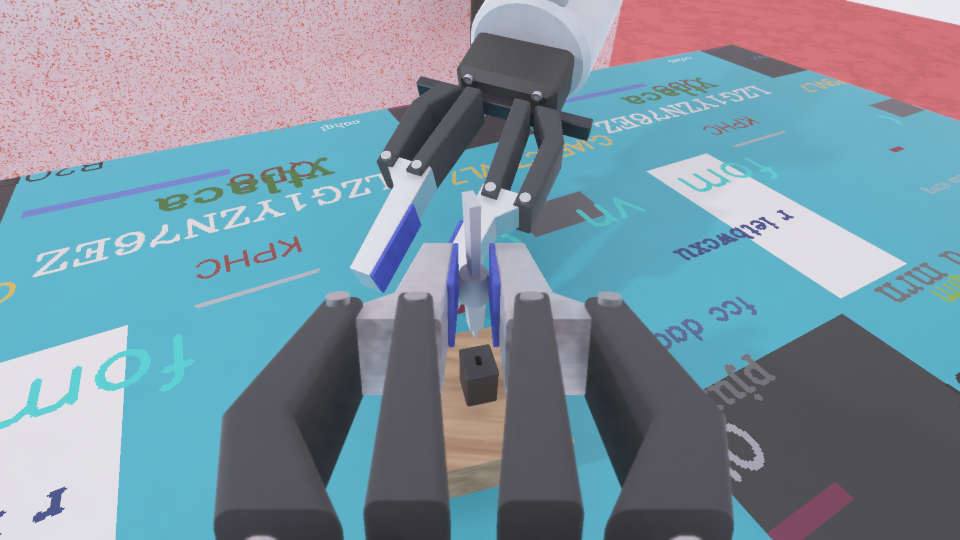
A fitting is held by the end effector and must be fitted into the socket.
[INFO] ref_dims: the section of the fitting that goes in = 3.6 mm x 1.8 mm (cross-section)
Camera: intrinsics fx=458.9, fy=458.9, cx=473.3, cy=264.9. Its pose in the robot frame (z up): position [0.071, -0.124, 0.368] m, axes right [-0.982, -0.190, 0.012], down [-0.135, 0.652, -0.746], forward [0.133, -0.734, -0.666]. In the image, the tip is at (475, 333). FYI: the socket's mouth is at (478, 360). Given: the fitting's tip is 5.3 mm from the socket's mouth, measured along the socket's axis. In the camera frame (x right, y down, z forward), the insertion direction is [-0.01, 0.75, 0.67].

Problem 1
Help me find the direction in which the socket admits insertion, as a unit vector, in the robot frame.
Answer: [0.00, 0.00, -1.00]

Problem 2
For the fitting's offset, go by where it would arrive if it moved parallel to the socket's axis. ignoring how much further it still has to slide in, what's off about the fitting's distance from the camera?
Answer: it's too far

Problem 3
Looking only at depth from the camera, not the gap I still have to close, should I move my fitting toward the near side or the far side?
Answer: Toward the near side.

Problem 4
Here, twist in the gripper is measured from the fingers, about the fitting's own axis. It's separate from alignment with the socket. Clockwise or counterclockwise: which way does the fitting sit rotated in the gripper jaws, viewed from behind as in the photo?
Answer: Counterclockwise

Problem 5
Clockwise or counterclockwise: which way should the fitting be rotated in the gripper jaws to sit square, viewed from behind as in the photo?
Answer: Clockwise

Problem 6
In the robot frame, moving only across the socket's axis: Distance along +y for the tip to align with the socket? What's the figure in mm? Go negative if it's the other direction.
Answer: +6.9

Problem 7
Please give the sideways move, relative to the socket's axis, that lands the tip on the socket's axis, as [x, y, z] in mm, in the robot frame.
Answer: [-2.6, 6.9, 0.0]

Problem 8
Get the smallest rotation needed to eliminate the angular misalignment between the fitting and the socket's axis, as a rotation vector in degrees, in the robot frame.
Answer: [1, -2, 0]

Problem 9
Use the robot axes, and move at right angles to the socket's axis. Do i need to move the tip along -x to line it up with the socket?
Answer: yes
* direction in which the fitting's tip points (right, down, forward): [0.02, 0.74, 0.67]
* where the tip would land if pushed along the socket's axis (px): (475, 343)
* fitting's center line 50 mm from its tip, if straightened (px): (478, 214)
